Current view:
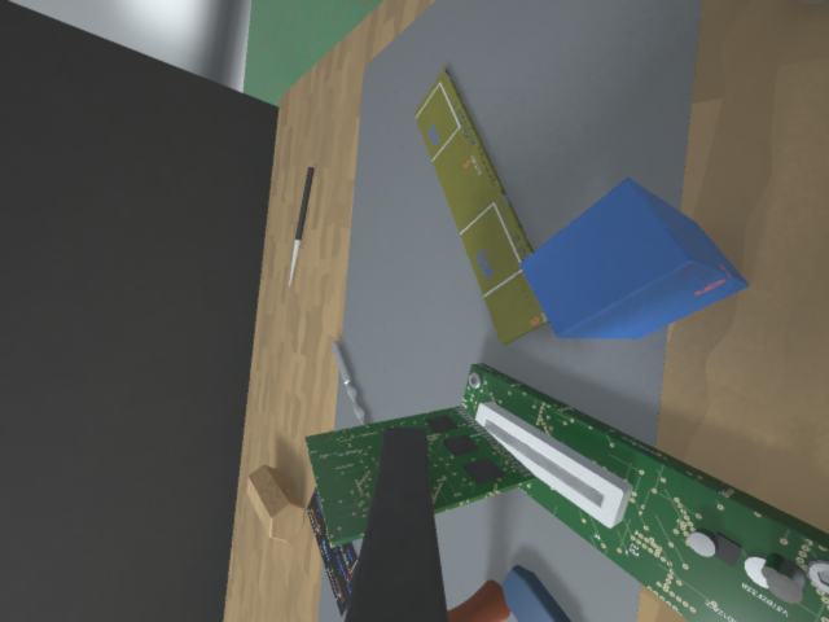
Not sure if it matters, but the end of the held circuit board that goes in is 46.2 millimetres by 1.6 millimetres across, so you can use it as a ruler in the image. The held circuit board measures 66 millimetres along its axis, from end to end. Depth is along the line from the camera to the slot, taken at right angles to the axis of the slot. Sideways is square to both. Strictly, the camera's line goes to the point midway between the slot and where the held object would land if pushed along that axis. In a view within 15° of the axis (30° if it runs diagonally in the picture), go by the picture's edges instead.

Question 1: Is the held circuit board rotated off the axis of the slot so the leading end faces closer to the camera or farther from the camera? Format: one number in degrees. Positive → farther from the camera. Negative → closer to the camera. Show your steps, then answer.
If it were straight, the held circuit board would be seen about 41° from end-on
It's seen about 57° from end-on
Its rear end leans 57 - 41 = 16° farther from the camera, so its leading end points closer to the camera
Answer: -16

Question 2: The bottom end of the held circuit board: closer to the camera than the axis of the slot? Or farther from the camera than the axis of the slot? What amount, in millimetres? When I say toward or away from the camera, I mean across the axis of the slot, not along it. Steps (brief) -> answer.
Leading end at [493, 437], slot at [534, 455]
Gap along the axis ≈ 7.6 mm
Pushed straight in, it lands at [505, 434]
Its miss has a component of 19.4 px farther from the camera
Scale that way ≈ 2.14 px/mm
Offset = 19.4 / 2.14 = 9.1 mm
Answer: 9.1 mm farther
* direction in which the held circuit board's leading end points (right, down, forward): [0.92, -0.07, 0.38]
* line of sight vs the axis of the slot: 37°
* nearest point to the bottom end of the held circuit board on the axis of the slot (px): [521, 459]
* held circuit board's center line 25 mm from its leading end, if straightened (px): [444, 450]
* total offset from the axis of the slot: 13.1 mm
